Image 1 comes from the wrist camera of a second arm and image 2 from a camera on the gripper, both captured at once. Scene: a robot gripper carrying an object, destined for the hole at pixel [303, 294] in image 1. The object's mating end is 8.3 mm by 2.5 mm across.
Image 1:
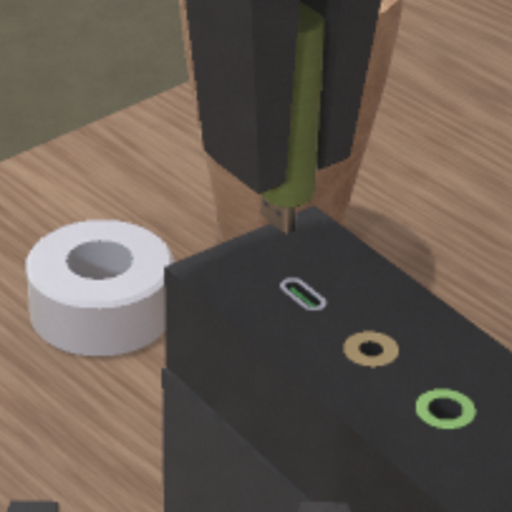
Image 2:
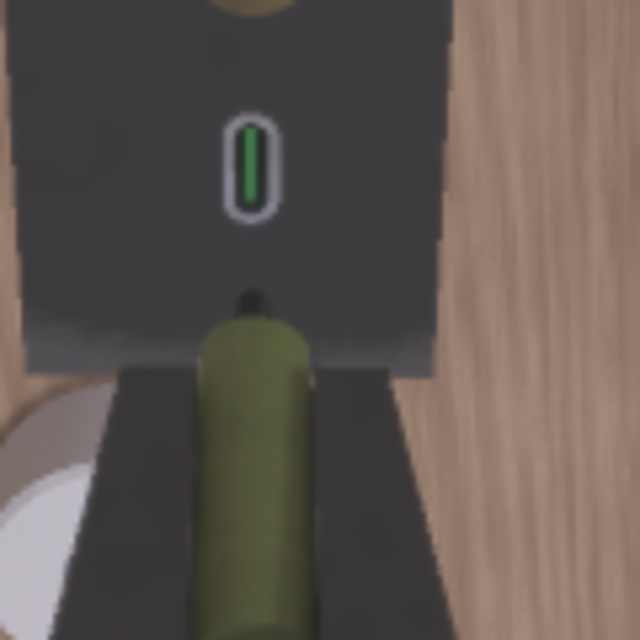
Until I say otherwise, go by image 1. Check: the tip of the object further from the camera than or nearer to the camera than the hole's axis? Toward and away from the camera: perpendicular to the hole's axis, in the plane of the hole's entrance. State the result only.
Further
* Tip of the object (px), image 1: (277, 222)
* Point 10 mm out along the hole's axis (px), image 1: (305, 247)
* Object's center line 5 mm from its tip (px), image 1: (278, 197)
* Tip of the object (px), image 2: (254, 331)
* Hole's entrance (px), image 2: (251, 169)
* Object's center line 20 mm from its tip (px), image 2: (253, 501)
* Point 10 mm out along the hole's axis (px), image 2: (250, 242)
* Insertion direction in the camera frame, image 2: [0.01, -0.56, 0.83]
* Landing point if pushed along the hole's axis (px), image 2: (254, 248)
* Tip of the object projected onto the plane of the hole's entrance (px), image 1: (275, 273)
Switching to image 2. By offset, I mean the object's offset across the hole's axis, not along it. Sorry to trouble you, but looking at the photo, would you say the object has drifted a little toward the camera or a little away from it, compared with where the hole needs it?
away
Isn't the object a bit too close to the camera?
No
